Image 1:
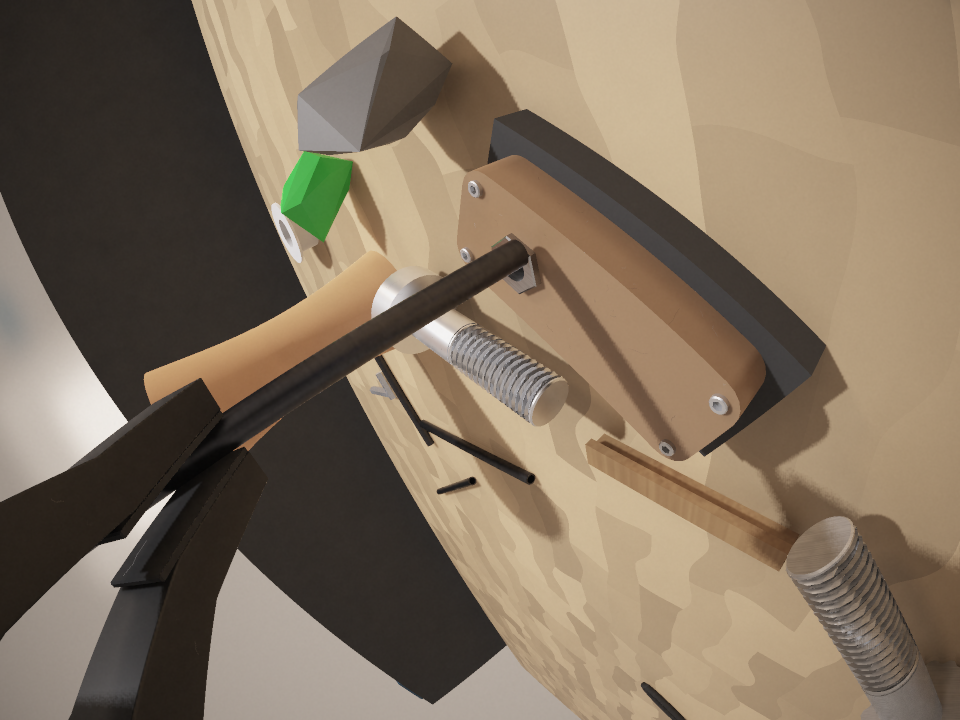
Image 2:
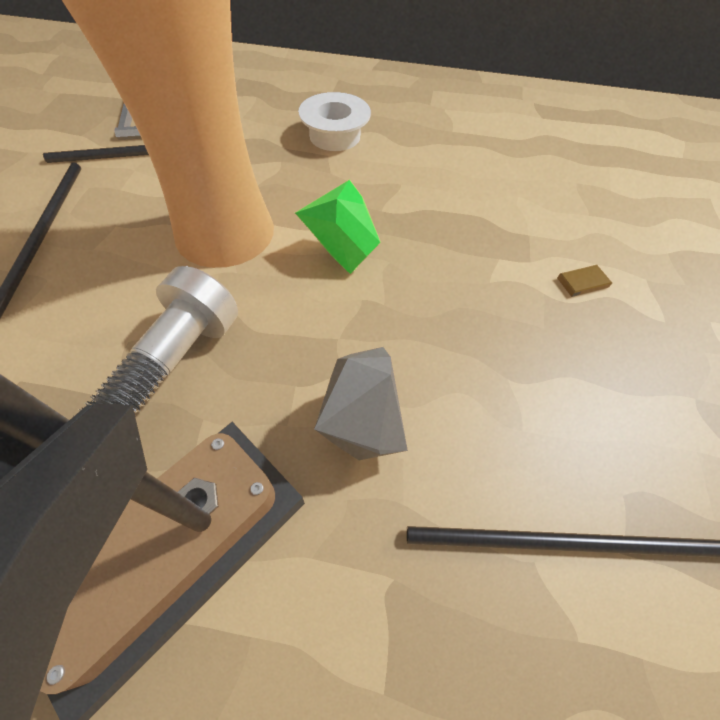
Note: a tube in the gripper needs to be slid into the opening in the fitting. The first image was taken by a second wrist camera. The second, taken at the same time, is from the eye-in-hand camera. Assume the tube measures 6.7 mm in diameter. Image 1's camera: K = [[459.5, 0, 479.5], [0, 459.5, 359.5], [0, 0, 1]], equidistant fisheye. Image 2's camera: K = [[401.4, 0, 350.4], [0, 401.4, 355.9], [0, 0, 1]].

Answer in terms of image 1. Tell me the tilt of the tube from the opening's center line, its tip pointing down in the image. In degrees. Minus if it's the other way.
0

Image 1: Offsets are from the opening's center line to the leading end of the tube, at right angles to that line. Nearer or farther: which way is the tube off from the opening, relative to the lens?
Nearer
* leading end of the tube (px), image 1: (518, 252)
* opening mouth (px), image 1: (512, 266)
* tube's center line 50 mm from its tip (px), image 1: (326, 367)
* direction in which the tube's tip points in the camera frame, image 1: [0.75, -0.52, 0.41]
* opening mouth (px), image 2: (195, 499)
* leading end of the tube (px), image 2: (201, 521)
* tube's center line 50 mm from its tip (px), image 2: (138, 485)
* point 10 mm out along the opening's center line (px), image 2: (186, 493)
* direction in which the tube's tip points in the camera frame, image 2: [-0.02, 0.52, 0.85]
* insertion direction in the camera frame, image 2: [-0.02, 0.52, 0.85]
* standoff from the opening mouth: 2.4 mm
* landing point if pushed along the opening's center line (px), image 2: (203, 522)
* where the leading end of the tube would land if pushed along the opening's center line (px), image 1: (525, 248)

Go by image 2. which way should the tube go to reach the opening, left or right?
left

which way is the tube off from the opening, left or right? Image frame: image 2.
right
